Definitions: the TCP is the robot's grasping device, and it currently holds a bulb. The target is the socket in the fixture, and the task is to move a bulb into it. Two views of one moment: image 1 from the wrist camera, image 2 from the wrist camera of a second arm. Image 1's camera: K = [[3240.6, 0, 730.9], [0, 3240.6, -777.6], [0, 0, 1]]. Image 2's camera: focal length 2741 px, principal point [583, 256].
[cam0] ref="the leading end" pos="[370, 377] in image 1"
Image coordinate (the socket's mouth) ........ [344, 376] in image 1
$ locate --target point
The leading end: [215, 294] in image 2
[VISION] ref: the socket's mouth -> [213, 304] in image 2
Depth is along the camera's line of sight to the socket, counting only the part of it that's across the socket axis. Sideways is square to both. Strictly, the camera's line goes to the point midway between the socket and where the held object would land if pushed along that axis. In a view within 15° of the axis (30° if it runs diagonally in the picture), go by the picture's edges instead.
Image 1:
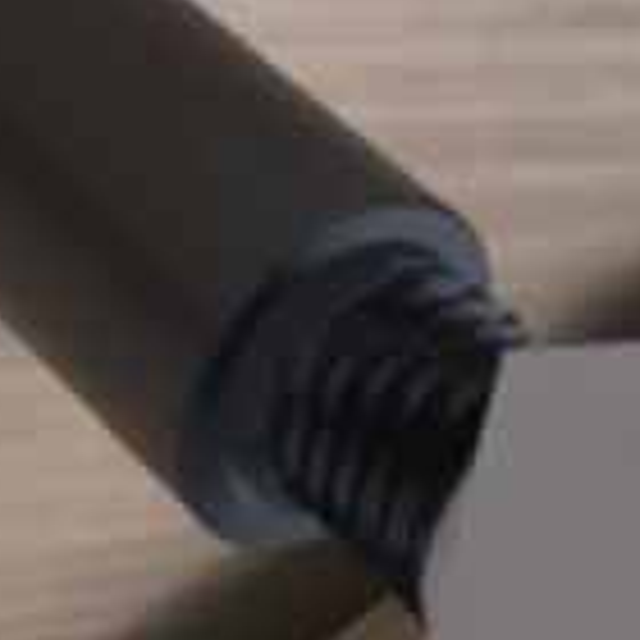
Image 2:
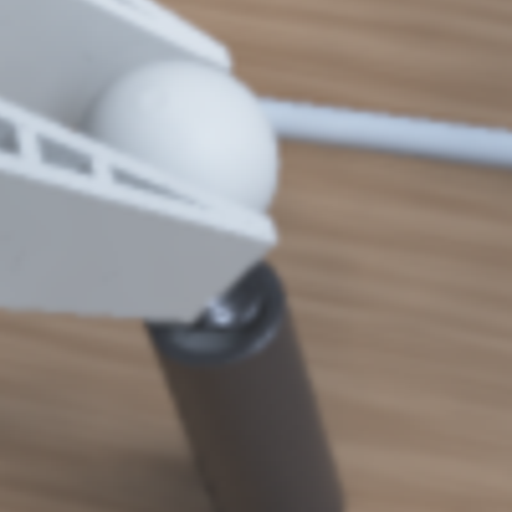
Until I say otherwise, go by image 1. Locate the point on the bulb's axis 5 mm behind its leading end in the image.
[438, 437]

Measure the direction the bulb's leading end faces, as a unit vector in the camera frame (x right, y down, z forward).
[-0.66, -0.26, 0.70]

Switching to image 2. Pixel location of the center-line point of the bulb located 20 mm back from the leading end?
[184, 193]

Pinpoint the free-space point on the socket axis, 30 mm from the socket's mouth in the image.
[161, 149]

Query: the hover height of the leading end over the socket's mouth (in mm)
1

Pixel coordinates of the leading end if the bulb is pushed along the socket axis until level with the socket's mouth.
[217, 300]

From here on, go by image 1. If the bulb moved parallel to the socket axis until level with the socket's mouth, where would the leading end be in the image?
[353, 362]

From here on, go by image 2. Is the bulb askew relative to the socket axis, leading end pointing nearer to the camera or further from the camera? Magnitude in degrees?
0 deg
